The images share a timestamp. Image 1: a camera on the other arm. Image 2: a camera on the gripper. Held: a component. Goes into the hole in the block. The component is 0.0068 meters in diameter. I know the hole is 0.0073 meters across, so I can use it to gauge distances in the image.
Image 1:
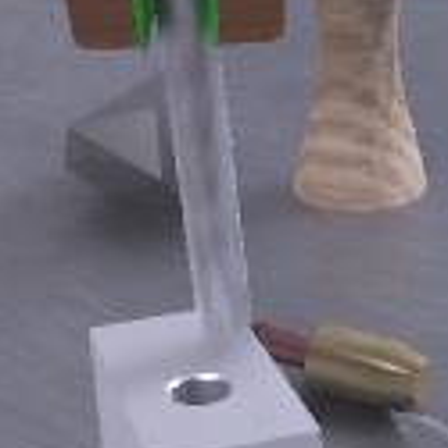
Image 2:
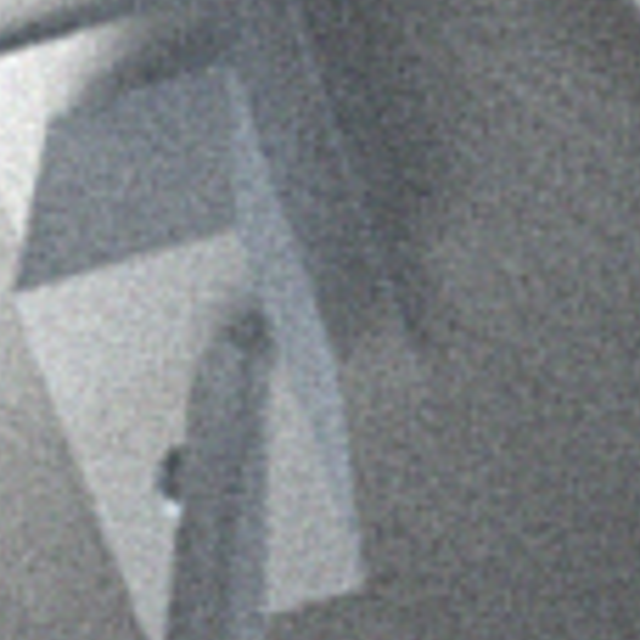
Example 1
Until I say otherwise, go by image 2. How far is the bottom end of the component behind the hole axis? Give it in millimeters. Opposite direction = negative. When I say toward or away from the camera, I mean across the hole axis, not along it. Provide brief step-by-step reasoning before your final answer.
Image 2: tip at (232, 379), hole at (200, 481)
Image 1: tip at (225, 322), hole at (200, 388)
Let g be the gap along the axis, d the offset away from image 2's camera, and s the offset to the right in image 2
s ≈ 2.8 mm
In image 2 it looks -7.8 mm out along the axis: 0.59 g + 0.8 d - 0.01 s = -7.8
In image 1 it looks 8.2 mm out along the axis: 0.88 g - 0.47 d - 0.04 s = 8.2
Solving: g = 3.1 mm, d = -12.0 mm
Final answer: -12.0
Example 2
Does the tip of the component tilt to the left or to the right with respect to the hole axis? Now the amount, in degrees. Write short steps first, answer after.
Tip at (232, 379)
20 mm back along its center line: (221, 543)
If it were straight, that would be at (237, 543)
The difference has a component of 15.8 px to the left
At about 13.97 px/mm, that's 15.8 / 13.97 = 1.1 mm
Its back end leans asin(1.1 / 20) = 3° that way, so its tip points to the right
Final answer: Right, 3°
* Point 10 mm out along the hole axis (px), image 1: (194, 314)
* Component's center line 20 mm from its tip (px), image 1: (205, 173)
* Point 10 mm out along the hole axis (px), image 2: (200, 560)
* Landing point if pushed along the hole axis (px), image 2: (231, 358)
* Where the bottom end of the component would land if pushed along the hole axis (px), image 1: (226, 343)
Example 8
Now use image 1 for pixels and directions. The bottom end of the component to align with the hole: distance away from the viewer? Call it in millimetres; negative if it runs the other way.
-11.6
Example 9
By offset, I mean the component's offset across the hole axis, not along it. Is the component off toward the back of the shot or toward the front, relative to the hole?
Toward the back
